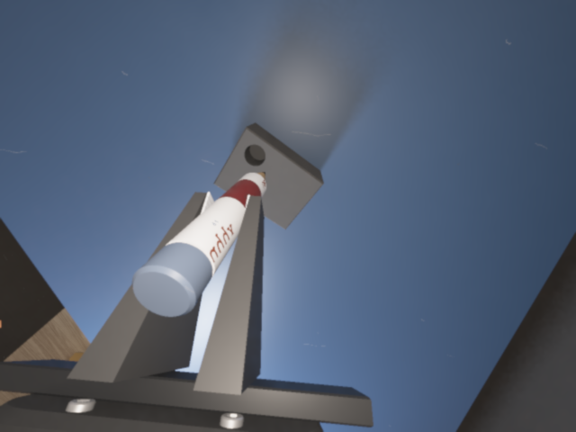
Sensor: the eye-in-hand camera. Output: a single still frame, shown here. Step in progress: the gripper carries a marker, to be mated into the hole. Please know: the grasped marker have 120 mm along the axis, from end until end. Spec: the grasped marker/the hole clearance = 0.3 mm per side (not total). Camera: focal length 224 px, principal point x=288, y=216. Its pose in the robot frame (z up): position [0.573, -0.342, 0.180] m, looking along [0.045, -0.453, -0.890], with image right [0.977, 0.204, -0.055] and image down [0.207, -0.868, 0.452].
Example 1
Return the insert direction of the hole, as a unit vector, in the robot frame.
[0.00, 0.00, -1.00]
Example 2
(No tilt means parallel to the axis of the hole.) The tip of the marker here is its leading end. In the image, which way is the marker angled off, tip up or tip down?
Tip down
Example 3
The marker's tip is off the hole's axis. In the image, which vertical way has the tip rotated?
Down
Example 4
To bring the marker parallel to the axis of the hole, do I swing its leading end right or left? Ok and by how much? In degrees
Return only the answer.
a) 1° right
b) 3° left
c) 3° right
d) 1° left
b
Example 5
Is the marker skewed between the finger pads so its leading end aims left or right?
Right
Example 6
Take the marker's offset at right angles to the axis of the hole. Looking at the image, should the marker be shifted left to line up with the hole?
Yes
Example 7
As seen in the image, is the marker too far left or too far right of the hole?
Too far right
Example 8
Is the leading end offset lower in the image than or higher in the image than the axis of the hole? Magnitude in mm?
Lower, 9.0 mm
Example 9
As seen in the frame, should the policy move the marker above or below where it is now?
Above
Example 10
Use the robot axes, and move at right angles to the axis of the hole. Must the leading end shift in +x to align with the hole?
No
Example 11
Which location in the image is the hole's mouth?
x=254, y=155
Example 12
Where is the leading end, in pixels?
x=264, y=172
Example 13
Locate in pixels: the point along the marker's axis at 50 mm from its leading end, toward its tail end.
x=244, y=195
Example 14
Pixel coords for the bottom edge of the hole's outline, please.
x=255, y=166
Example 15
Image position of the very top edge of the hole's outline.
x=254, y=144
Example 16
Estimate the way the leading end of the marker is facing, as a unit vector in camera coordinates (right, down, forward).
[0.10, -0.41, 0.91]
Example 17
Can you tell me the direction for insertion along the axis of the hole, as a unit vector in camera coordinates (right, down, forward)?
[0.05, -0.45, 0.89]
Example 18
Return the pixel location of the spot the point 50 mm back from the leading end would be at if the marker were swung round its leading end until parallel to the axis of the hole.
x=249, y=199
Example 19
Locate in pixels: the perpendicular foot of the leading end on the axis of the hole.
x=251, y=160
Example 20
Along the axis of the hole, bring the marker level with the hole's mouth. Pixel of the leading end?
x=267, y=167
